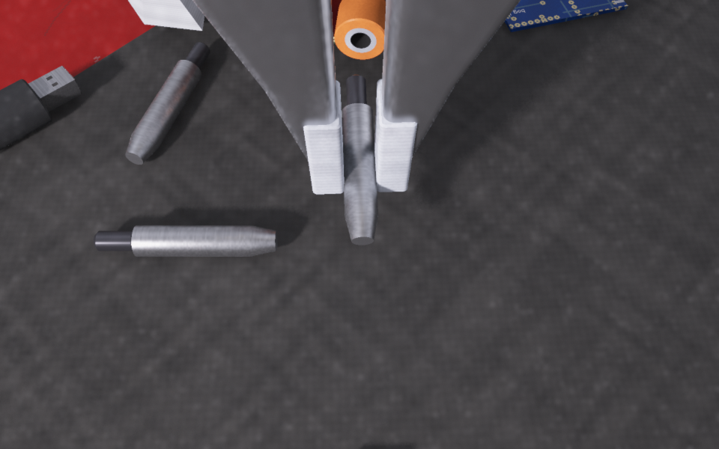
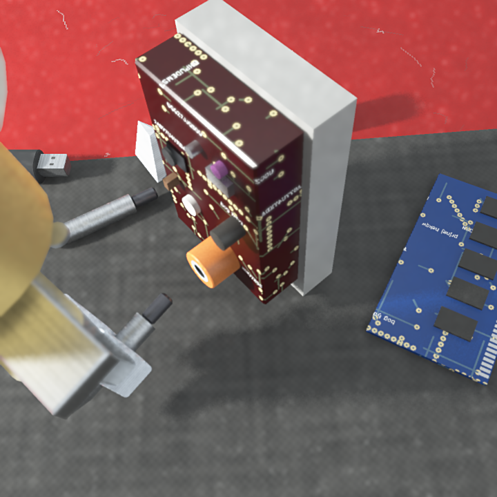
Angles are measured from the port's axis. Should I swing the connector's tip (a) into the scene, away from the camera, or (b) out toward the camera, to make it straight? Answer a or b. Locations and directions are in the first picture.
a

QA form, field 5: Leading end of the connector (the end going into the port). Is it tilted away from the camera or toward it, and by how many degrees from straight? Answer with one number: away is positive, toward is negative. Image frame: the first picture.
-8°

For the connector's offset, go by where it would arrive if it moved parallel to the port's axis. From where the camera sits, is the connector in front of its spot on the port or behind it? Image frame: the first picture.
behind

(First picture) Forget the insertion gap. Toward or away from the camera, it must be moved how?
Toward the camera

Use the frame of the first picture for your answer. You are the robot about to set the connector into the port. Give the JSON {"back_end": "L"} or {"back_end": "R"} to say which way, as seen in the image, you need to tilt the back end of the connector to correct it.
{"back_end": "L"}

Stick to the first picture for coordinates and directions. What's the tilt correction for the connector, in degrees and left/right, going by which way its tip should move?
8° right
